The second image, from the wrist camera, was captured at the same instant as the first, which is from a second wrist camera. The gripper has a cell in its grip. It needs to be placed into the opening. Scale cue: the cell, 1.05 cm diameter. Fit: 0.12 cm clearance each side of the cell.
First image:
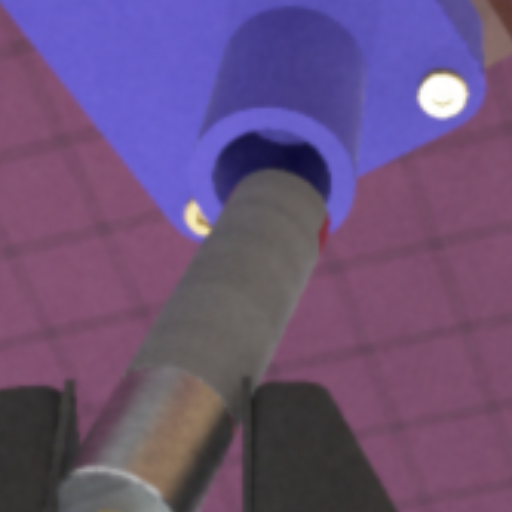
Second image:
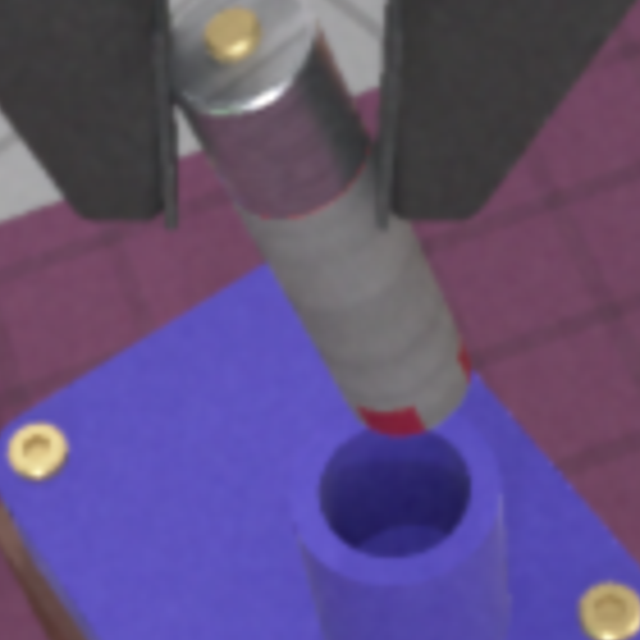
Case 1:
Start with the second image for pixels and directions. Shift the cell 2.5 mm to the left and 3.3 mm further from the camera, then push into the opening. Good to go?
No. That move goes the wrong way. Tilt the cell's rear end 10 deg to the right, pivoting on its leading end. Shift the cell 2.5 mm to the left and 3.3 mm nearer to the camera. Then slide it straight in.
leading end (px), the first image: (280, 214)
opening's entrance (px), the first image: (271, 181)
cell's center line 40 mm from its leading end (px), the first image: (134, 489)
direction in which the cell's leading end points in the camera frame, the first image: [0.27, -0.45, 0.85]
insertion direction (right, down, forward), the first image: [0.09, -0.47, 0.88]
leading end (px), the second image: (408, 381)
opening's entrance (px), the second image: (394, 489)
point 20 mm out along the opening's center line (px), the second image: (374, 368)
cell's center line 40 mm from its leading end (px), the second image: (255, 79)
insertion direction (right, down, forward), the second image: [0.12, 0.44, 0.89]
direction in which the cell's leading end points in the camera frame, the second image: [0.30, 0.42, 0.85]
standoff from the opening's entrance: 11.9 mm
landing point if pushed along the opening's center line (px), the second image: (418, 452)
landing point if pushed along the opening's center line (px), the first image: (291, 154)
